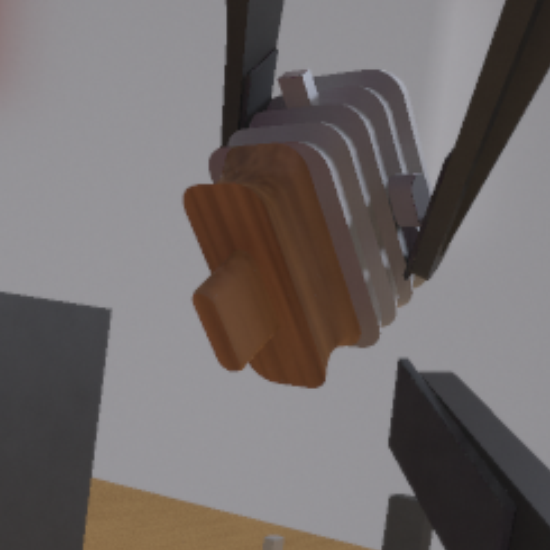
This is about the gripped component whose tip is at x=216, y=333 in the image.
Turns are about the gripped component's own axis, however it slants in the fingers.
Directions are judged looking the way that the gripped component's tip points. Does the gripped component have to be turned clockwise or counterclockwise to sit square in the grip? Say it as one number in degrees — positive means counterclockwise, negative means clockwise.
31

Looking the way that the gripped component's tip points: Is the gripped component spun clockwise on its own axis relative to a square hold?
yes

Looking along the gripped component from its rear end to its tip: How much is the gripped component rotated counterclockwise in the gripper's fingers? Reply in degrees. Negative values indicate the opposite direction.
-31
